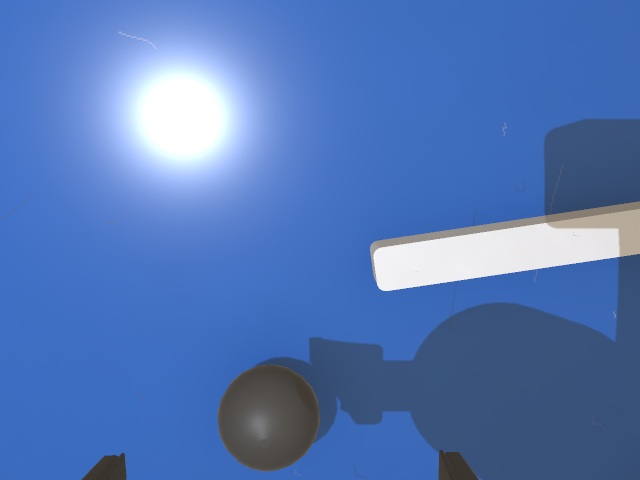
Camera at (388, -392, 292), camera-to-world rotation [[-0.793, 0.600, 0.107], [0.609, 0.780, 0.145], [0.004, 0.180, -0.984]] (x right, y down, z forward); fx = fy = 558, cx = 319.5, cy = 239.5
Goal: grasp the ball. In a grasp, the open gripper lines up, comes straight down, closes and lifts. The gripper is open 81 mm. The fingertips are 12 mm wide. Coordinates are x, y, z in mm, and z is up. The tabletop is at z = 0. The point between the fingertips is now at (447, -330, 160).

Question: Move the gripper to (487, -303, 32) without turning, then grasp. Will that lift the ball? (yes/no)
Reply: yes

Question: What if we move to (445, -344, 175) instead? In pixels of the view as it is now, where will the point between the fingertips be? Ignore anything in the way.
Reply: (250, 459)

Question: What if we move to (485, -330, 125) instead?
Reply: (198, 472)
